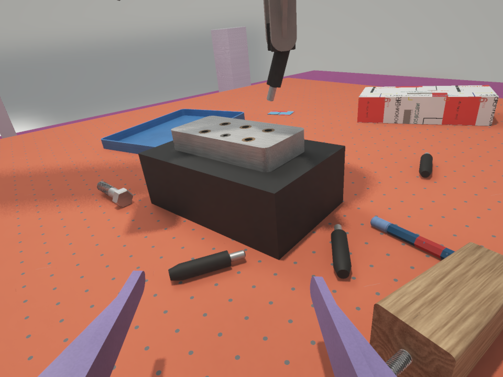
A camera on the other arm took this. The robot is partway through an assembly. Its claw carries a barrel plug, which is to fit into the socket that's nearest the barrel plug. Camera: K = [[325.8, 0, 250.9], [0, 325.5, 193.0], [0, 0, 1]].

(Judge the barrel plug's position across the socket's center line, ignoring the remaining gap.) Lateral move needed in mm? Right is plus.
-2.6 mm
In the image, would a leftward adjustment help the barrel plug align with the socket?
Yes
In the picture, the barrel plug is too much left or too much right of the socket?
Too much right
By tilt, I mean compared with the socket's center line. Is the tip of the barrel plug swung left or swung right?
It's swung left.
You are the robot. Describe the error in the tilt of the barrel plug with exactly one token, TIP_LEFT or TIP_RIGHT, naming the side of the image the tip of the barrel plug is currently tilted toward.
TIP_LEFT
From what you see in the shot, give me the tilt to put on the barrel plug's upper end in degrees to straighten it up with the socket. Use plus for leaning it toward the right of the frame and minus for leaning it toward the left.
-18°
